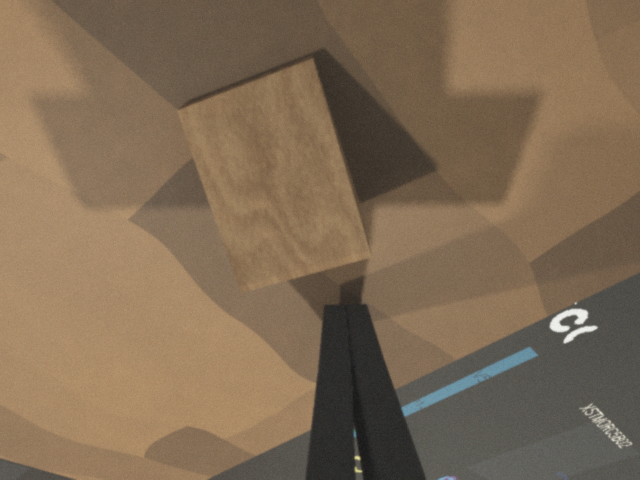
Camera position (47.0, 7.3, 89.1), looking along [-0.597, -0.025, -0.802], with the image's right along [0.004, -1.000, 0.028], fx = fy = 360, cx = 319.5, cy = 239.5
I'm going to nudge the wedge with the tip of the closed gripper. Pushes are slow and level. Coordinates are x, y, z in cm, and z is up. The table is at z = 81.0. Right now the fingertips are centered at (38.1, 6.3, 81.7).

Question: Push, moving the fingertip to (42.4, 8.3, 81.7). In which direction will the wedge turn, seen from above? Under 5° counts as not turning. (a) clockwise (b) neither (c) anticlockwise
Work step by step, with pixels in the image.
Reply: The push goes from (344, 323) to (269, 208).
In the image, it goes mostly up.
The center of mass is at (284, 191).
The push's line passes left of the center of mass.
Pushing up, left of the center of mass, turns it clockwise.
Answer: a
